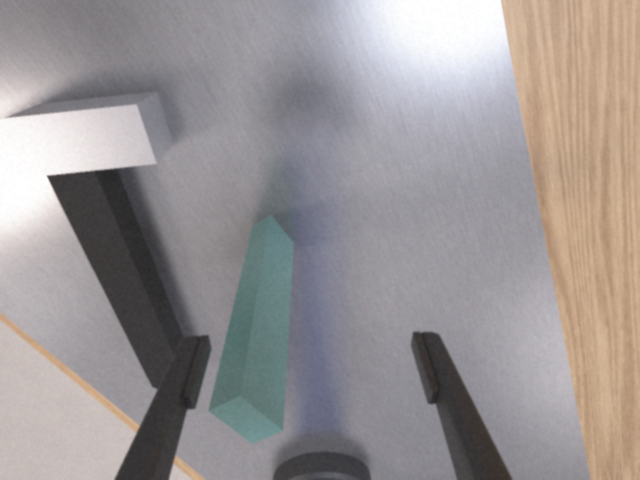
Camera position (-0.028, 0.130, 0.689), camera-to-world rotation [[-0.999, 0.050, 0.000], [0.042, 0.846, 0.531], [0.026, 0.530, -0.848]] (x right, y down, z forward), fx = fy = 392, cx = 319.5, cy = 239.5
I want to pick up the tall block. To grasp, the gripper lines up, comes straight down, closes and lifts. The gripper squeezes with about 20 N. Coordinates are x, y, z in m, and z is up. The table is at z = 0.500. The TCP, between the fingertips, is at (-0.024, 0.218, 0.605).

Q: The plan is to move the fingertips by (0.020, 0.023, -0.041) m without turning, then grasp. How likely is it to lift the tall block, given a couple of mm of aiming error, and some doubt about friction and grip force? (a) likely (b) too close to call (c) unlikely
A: a

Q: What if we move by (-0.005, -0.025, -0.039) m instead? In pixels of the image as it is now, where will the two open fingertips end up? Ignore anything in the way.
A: (235, 204) and (407, 203)

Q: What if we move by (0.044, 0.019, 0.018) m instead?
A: (56, 443) and (267, 438)

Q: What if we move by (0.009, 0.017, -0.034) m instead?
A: (213, 307) and (365, 304)

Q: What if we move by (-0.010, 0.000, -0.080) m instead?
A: (266, 213) and (393, 211)

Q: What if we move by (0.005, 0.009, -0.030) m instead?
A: (219, 299) and (379, 297)

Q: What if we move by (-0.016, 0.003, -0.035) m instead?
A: (273, 275) and (431, 273)

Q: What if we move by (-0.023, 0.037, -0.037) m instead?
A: (300, 336) and (439, 333)
